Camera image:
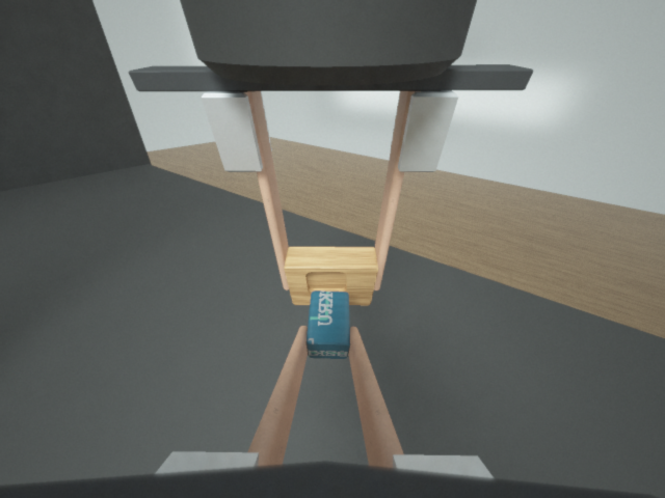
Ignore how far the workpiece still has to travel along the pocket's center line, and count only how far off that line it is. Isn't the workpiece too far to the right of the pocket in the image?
Yes
